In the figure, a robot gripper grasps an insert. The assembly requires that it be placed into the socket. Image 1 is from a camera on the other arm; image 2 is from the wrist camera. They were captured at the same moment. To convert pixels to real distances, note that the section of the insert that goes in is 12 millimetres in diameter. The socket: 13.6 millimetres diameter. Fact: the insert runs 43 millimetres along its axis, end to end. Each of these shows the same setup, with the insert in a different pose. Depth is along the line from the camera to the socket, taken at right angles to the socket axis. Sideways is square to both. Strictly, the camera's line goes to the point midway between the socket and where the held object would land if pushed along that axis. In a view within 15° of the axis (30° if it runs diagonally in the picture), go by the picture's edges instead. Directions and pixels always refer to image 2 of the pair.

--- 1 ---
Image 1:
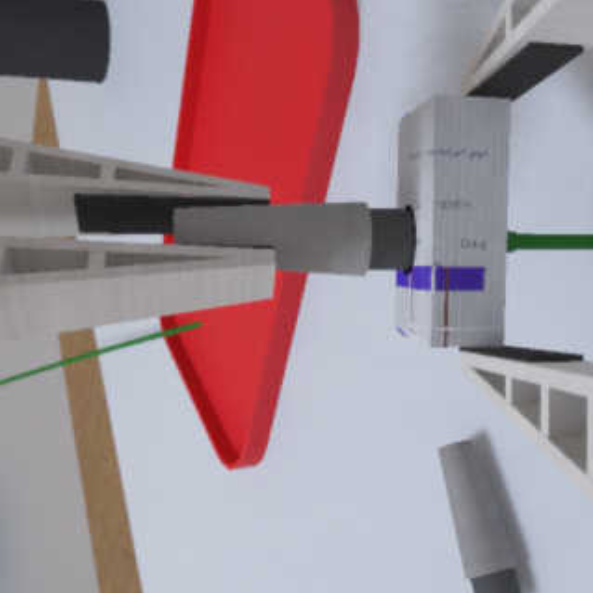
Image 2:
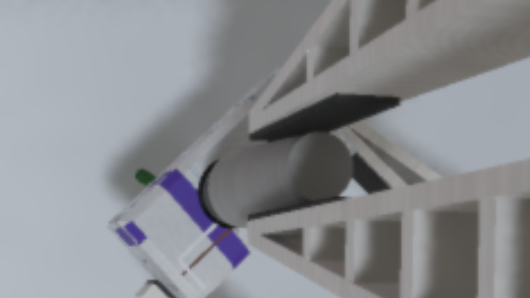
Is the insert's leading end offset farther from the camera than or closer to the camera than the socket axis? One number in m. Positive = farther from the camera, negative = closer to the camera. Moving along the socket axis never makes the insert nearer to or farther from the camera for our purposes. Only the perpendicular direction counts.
0.0000
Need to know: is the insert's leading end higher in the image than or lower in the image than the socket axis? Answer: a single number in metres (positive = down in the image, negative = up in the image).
0.0000
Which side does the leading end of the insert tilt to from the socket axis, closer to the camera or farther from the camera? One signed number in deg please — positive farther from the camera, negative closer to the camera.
0
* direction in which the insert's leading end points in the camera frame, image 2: [-0.22, -0.03, 0.98]
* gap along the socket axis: 0.0002 m

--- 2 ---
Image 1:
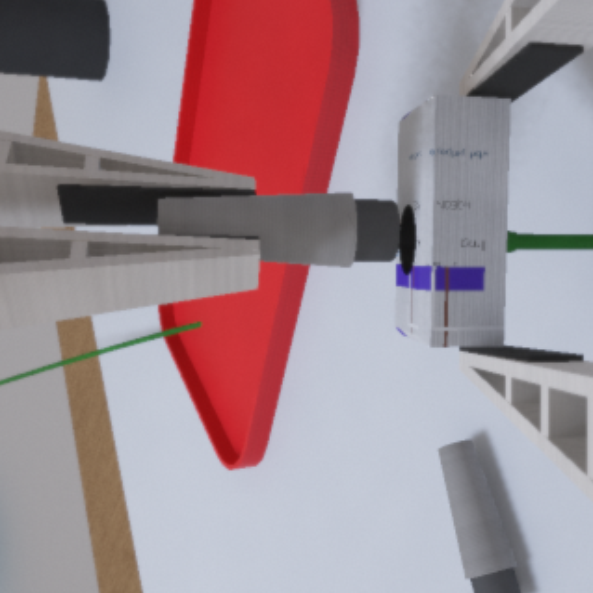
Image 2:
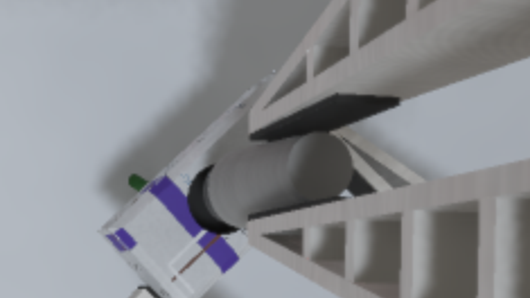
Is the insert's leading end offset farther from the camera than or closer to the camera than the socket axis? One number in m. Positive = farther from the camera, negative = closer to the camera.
0.0015
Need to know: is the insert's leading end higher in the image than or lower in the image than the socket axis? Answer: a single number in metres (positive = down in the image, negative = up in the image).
-0.0006
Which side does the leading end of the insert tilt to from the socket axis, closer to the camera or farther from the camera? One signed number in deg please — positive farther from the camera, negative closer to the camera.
0
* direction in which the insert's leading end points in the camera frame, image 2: [-0.22, -0.03, 0.98]
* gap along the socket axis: 0.0029 m

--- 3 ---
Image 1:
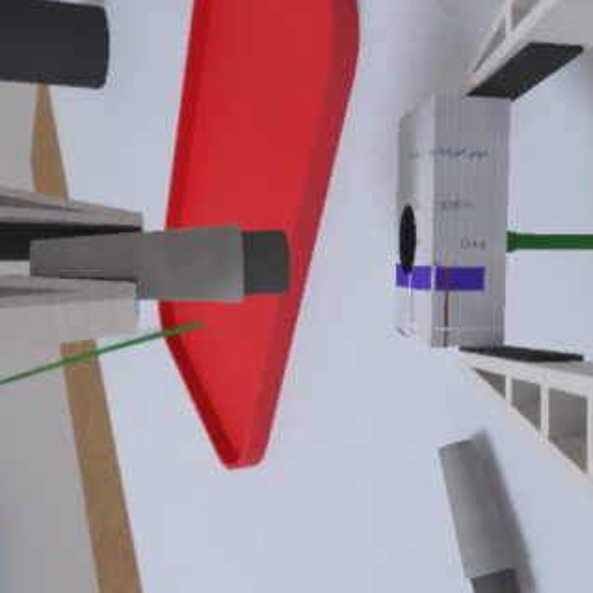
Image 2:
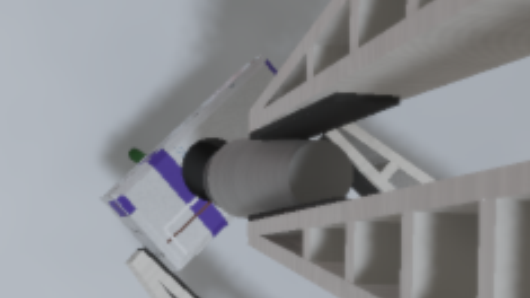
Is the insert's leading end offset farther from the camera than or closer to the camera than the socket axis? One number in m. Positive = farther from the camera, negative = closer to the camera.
-0.0036
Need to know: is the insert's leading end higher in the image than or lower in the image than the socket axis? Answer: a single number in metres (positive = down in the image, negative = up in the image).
0.0028
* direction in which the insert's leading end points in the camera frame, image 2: [-0.22, -0.11, 0.97]
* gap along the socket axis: 0.0236 m

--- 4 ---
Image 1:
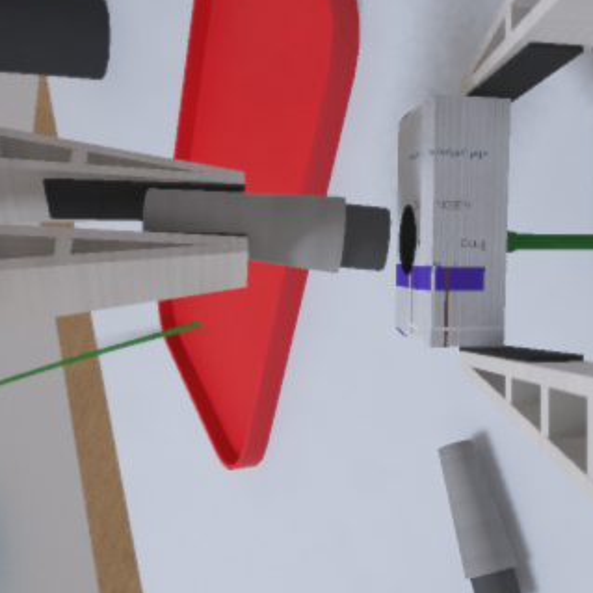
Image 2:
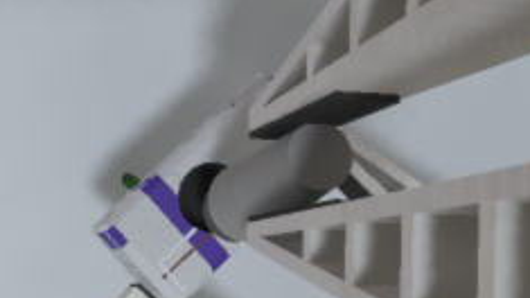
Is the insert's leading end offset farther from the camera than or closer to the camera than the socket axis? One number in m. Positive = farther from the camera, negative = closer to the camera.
0.0017
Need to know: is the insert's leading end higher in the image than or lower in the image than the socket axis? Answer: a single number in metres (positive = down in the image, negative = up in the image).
0.0035
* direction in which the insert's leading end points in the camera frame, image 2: [-0.21, 0.09, 0.97]
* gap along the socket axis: 0.0052 m

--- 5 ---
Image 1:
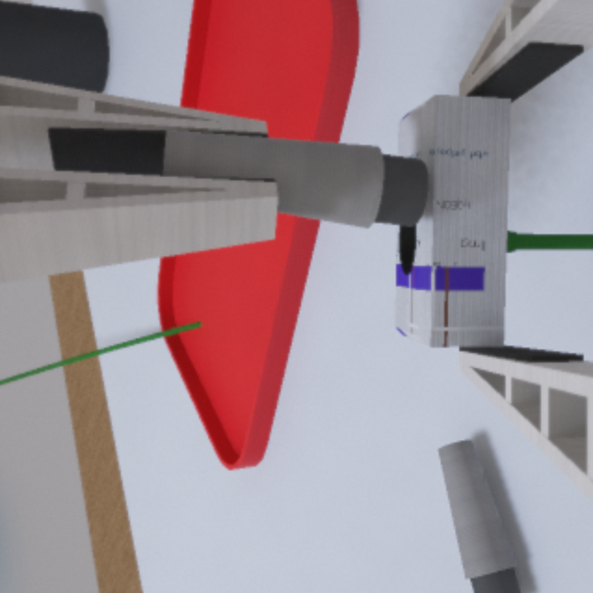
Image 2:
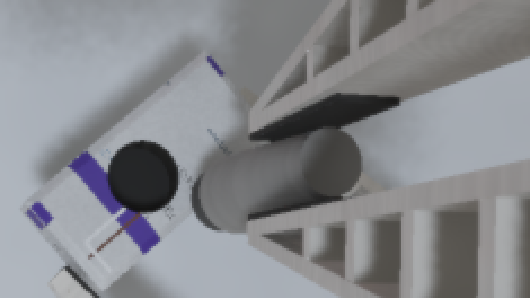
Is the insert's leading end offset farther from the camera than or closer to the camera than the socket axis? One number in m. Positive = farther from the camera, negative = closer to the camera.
0.0105
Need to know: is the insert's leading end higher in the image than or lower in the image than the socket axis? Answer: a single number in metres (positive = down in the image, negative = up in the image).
0.0104
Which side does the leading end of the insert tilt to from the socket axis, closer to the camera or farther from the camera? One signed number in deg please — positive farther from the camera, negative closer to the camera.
-6
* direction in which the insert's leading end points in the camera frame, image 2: [-0.31, 0.02, 0.95]
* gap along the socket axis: 0.0015 m

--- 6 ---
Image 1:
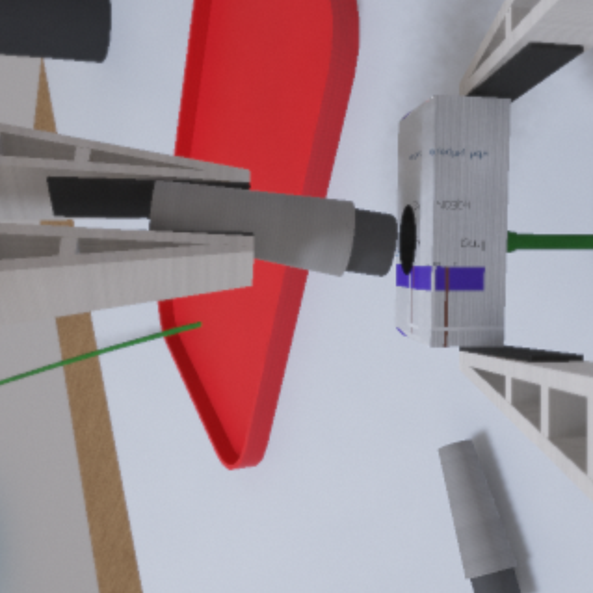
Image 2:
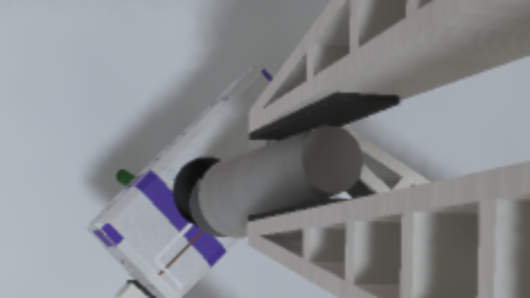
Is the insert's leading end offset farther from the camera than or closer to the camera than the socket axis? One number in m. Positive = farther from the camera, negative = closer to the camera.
0.0002
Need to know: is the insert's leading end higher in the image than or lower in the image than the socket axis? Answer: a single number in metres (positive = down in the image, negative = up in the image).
0.0030
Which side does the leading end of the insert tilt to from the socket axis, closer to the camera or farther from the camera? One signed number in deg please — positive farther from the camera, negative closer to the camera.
-7
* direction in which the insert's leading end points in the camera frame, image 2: [-0.32, 0.06, 0.95]
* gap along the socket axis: 0.0043 m
